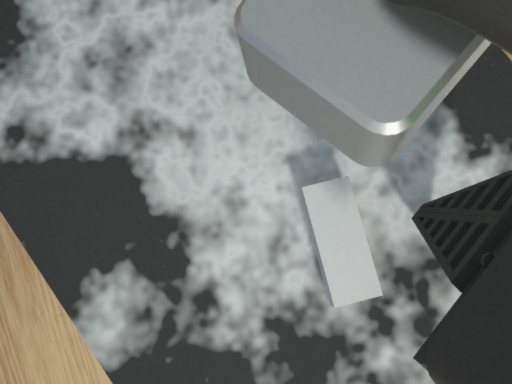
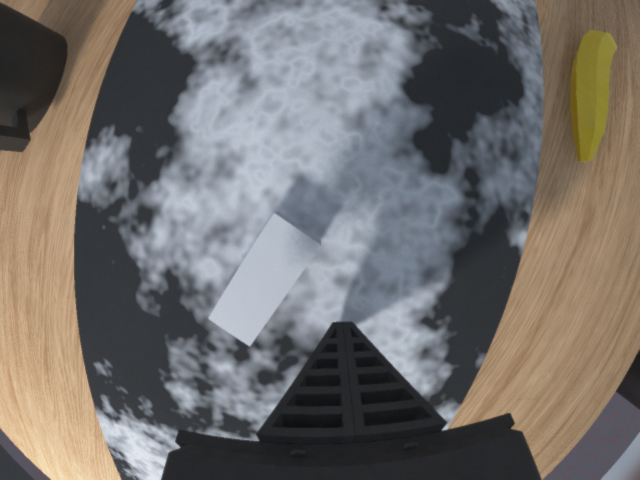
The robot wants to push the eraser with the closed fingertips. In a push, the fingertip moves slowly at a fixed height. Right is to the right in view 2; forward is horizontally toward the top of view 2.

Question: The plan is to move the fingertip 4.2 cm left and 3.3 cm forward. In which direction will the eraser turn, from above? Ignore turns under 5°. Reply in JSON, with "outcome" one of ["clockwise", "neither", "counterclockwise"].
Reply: {"outcome": "counterclockwise"}

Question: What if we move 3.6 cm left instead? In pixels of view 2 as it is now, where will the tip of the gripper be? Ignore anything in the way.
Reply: [267, 328]

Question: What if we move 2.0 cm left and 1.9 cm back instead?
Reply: [300, 362]
